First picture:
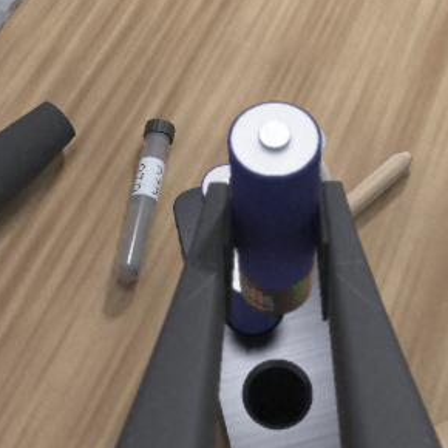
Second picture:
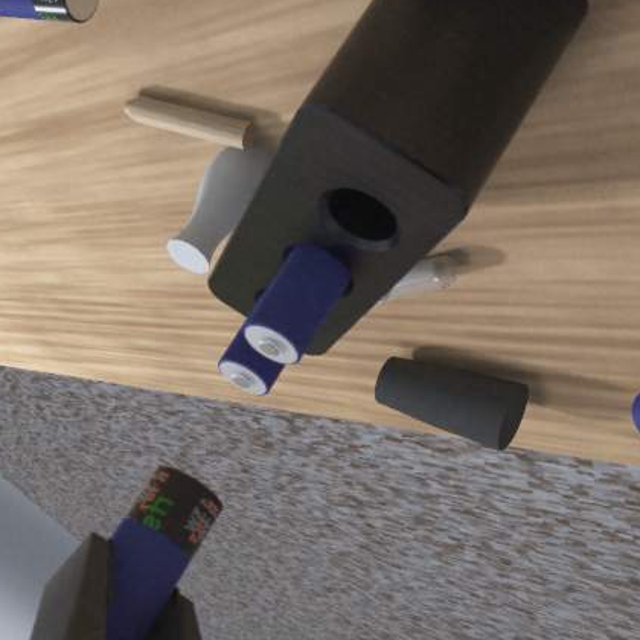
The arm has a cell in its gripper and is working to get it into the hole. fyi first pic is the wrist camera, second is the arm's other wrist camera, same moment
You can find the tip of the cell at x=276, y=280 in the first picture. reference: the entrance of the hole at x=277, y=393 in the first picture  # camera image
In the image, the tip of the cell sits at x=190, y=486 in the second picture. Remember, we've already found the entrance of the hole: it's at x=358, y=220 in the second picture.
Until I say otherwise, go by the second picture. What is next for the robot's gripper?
It's lined up and straight, so guide it straight in.
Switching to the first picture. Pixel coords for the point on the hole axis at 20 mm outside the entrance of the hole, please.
x=277, y=364
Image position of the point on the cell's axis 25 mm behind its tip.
x=275, y=218
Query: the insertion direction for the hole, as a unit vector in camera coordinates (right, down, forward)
[0.02, 0.60, 0.80]
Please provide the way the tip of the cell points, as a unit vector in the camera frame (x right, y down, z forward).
[0.02, 0.60, 0.80]
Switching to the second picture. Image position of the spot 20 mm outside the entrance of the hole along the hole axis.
x=309, y=298
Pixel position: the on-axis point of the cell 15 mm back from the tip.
x=146, y=555
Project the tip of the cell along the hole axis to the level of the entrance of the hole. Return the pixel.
x=358, y=220
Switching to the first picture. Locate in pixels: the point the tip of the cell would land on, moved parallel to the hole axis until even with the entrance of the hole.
x=277, y=393
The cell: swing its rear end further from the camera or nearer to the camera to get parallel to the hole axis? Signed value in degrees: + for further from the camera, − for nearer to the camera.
0
